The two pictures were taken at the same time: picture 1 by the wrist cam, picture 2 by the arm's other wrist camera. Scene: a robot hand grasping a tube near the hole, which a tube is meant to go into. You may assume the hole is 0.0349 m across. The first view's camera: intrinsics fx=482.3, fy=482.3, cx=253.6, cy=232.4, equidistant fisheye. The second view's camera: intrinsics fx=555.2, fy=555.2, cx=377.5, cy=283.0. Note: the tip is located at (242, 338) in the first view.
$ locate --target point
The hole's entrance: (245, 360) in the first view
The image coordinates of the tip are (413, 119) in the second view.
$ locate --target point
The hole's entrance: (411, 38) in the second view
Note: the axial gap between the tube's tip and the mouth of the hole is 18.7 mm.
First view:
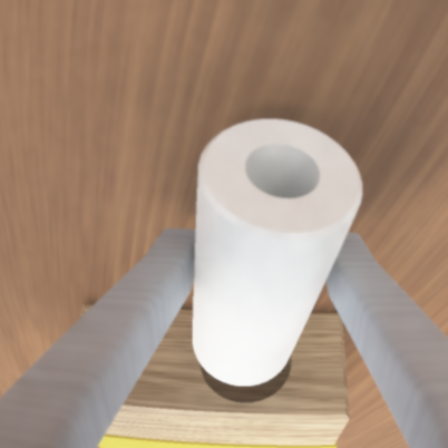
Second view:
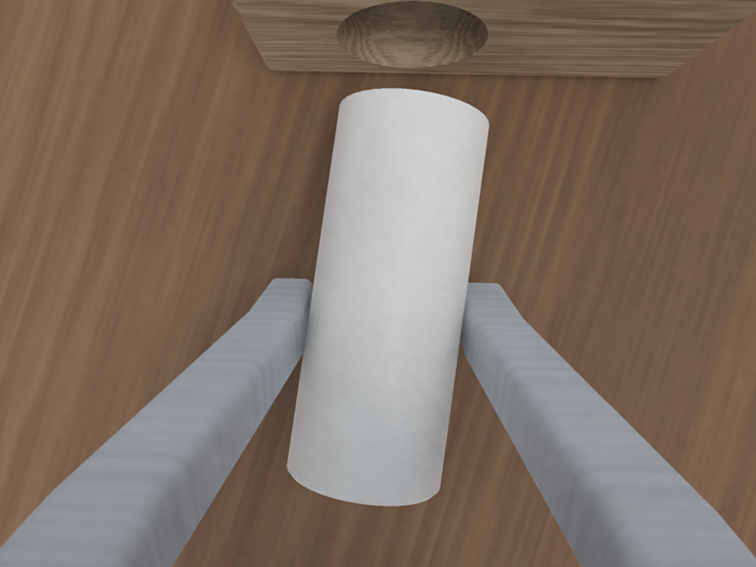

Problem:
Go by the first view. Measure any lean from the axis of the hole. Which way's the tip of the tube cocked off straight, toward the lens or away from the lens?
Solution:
Away
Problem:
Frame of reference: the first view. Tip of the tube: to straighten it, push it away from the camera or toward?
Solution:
Toward
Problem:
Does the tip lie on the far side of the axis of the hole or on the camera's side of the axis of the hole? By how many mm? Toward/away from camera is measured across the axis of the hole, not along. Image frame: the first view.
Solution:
Camera's side, 0.4 mm
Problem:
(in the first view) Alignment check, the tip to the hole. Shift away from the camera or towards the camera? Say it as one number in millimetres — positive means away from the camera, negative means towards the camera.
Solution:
0.4
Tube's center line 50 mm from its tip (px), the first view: (261, 258)
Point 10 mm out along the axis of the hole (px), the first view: (245, 348)
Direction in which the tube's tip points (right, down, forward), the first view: [-0.12, 0.60, 0.79]
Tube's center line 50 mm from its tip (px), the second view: (383, 334)
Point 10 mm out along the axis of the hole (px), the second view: (410, 82)
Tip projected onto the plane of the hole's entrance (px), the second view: (415, 38)
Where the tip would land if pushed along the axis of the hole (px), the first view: (243, 361)
